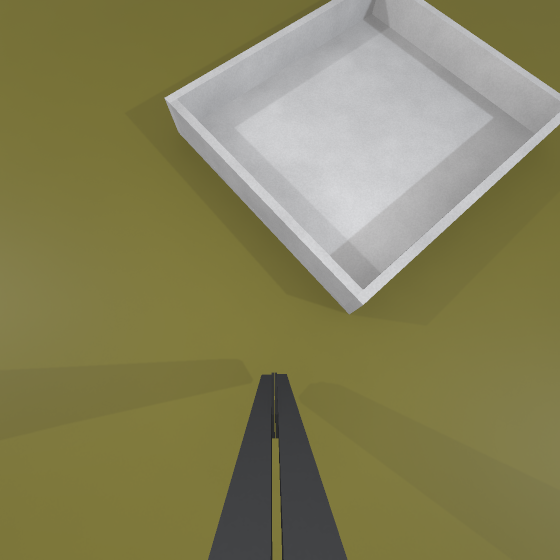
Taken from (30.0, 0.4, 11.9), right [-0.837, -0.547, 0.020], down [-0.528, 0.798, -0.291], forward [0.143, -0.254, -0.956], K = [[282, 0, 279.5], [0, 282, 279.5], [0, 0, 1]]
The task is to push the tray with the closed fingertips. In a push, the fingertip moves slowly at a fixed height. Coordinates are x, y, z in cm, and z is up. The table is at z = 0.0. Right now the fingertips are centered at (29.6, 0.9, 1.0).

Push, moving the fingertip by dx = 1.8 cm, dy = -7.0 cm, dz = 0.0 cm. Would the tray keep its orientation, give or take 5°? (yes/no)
yes

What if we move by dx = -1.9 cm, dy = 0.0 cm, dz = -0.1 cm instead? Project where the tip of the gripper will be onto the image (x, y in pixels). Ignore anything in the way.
(318, 413)
